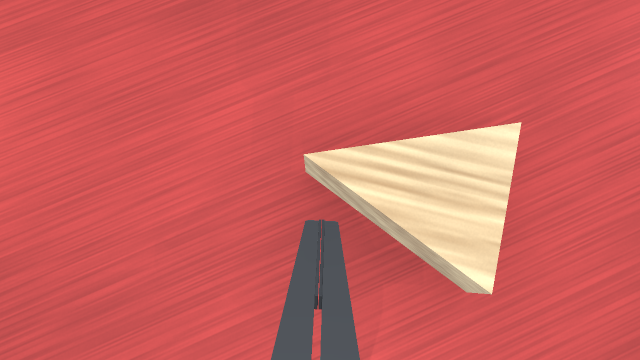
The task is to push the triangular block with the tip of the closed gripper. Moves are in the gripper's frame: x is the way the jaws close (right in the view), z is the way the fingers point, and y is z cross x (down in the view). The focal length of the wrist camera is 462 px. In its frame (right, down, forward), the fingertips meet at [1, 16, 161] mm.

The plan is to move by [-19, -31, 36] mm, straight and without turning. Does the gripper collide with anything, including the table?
Yes

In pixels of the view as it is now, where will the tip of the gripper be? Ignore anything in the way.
[278, 109]
